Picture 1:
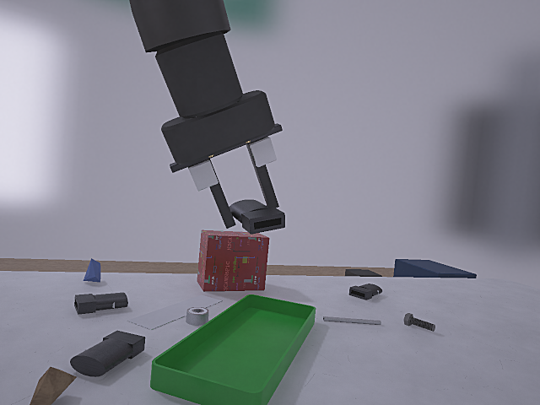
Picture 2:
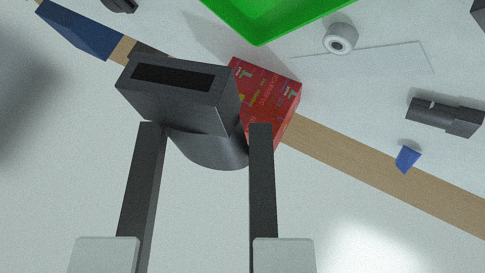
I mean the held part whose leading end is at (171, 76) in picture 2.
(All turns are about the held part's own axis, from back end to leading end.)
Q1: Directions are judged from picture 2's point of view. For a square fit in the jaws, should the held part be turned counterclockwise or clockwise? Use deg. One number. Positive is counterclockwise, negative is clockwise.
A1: 17
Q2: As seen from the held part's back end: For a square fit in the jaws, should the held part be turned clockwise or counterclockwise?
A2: clockwise
